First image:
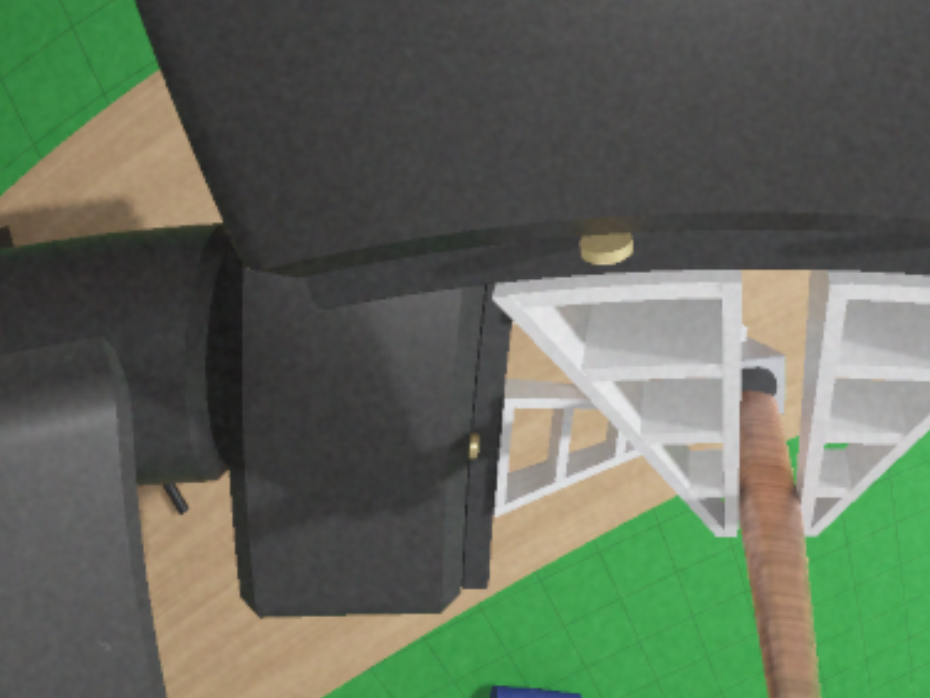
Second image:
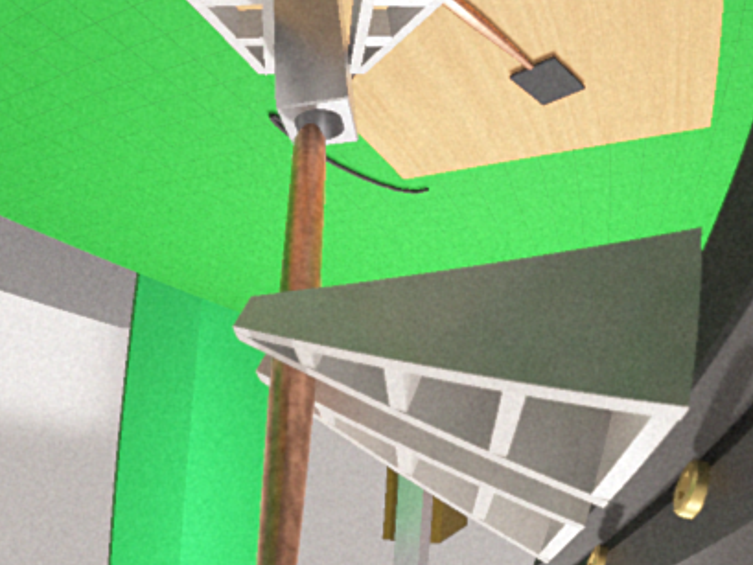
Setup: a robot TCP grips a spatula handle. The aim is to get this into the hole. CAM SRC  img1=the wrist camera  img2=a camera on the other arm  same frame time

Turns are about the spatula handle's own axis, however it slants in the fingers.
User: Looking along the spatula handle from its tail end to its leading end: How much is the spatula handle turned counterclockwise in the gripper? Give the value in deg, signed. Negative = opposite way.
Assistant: -9.7

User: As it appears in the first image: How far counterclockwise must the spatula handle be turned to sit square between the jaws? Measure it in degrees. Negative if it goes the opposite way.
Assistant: 9.7

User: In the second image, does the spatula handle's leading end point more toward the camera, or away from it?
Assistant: Away

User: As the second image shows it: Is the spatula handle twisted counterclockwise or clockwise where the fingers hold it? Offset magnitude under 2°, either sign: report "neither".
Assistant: Clockwise

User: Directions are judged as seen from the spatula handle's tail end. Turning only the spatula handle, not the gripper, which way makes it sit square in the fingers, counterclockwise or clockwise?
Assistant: Counterclockwise
